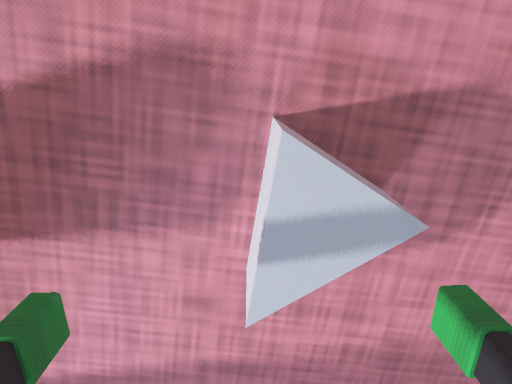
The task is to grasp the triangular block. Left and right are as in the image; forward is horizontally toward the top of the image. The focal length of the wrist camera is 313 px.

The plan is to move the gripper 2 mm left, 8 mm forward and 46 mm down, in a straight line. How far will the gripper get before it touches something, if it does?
About 26 mm

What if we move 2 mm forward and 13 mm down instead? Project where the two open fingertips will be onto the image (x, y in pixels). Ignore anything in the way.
(87, 282) and (413, 276)
